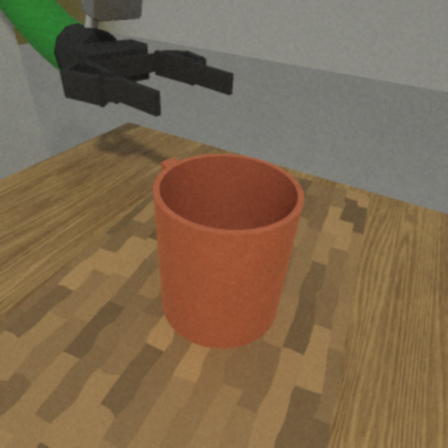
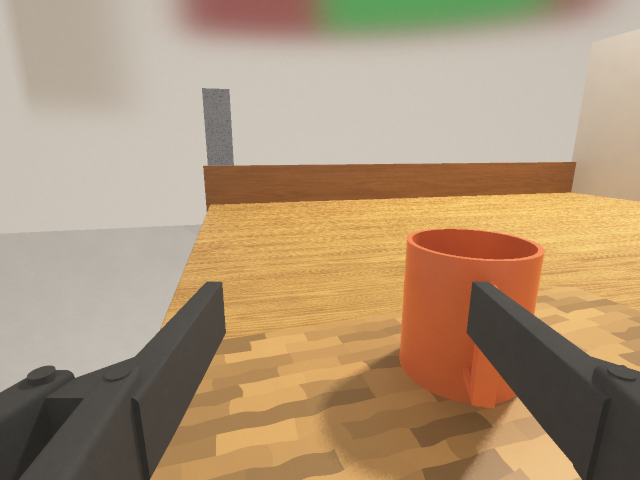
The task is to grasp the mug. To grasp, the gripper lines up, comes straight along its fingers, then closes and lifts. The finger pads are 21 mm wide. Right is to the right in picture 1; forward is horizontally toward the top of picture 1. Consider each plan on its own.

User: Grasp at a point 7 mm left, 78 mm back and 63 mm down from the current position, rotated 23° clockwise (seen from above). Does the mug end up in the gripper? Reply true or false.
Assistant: false

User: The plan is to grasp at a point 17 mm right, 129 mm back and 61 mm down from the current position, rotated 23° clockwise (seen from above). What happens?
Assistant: It's held firmly, and lifts cleanly.

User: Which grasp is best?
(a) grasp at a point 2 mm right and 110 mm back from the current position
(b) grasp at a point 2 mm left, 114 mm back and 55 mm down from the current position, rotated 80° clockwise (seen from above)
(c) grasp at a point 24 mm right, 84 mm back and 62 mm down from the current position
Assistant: (c)

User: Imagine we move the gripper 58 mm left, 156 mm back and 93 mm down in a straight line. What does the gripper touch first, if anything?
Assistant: The table

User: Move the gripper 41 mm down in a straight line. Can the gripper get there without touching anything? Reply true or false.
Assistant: true
